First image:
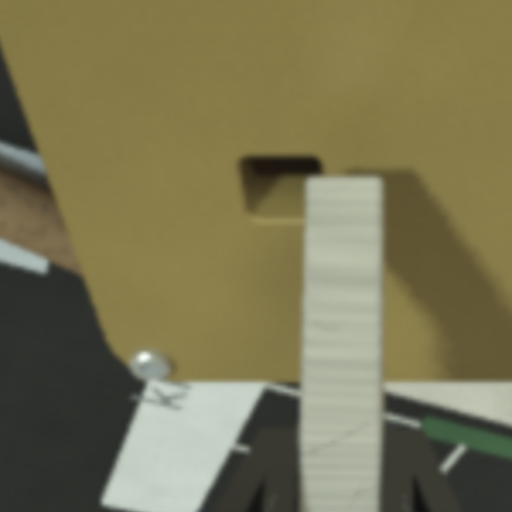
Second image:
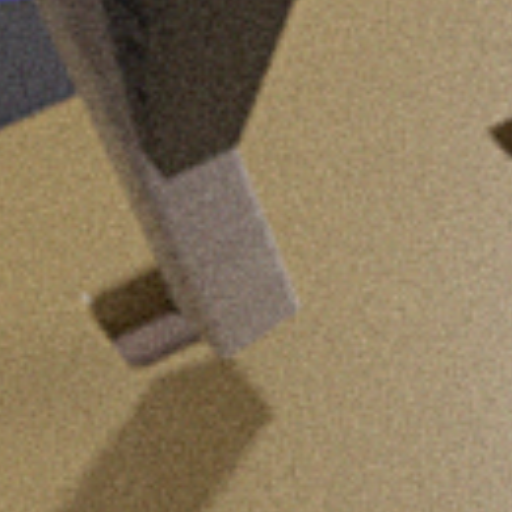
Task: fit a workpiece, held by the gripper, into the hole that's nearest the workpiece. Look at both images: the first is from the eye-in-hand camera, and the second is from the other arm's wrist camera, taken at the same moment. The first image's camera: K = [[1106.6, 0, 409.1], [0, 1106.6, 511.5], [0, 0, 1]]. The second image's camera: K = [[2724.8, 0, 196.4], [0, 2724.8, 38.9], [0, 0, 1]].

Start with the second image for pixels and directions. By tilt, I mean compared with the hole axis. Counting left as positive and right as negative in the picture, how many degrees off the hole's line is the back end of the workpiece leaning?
11.2°
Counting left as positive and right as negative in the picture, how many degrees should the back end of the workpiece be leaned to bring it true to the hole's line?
-11.2°
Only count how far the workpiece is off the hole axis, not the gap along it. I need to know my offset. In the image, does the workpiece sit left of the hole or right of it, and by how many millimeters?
Right of it, 7.3 mm
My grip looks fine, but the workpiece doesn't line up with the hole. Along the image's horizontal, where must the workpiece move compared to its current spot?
To the left of it.
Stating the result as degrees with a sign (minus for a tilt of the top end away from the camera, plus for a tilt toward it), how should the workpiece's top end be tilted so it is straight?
-6.1°
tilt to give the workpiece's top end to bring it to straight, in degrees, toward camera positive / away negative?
-6.1°
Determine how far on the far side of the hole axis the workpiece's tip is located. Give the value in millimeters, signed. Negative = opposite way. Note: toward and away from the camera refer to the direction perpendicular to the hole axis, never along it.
-5.0
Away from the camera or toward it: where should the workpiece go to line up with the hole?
Away from it
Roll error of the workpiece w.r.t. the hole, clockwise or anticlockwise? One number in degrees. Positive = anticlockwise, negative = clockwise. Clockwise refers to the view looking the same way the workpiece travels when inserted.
0.0
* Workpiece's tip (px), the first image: (346, 195)
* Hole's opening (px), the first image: (283, 190)
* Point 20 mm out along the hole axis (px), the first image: (273, 319)
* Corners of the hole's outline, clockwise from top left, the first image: (237, 157), (321, 157), (327, 220), (248, 220)
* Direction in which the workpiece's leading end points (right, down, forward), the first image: [-0.01, -0.95, 0.32]
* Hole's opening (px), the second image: (153, 311)
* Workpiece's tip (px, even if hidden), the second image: (238, 306)
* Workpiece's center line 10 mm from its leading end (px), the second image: (210, 242)
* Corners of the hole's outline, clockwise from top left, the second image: (80, 299), (174, 254), (228, 324), (133, 371)
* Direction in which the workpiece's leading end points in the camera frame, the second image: [0.24, 0.61, 0.76]
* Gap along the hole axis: 5.6 mm
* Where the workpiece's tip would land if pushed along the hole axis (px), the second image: (241, 348)
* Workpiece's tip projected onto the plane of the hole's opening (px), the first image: (347, 161)
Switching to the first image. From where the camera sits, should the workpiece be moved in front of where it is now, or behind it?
behind
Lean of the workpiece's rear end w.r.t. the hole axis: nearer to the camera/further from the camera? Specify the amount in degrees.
Further, 12.6 deg
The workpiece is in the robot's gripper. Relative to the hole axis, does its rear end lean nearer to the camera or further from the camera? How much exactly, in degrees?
Further, 12.6 deg
